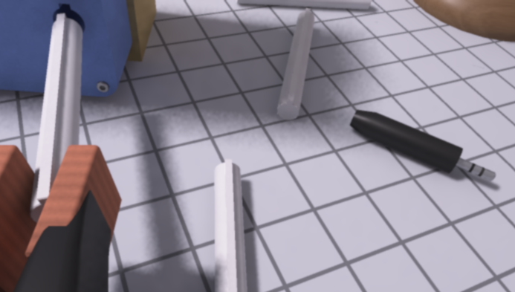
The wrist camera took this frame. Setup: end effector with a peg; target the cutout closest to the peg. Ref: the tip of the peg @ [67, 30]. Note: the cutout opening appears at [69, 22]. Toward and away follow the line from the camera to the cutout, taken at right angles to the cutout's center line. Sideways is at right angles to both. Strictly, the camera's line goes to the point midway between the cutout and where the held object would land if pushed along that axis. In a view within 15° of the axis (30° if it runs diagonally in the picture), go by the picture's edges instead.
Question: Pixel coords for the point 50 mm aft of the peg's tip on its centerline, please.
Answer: [59, 138]
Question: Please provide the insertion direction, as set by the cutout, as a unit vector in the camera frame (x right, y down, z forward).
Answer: [0.00, -0.78, 0.63]
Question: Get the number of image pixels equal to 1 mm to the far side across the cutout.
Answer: 2.5
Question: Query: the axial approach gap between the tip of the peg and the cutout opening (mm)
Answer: 5 mm
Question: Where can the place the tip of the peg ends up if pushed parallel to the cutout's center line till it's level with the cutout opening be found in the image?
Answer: [71, 22]
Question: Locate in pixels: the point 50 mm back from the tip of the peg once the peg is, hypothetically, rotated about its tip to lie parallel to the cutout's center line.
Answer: [7, 143]
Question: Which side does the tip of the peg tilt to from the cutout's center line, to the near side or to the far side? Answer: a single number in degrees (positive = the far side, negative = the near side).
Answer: +9
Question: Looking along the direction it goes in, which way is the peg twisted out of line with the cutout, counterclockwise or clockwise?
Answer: It's twisted 5° counterclockwise out of line.
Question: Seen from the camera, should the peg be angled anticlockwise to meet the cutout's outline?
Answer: No
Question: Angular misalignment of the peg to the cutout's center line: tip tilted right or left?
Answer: Left
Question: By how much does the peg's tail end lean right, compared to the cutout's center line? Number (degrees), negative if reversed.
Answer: +10
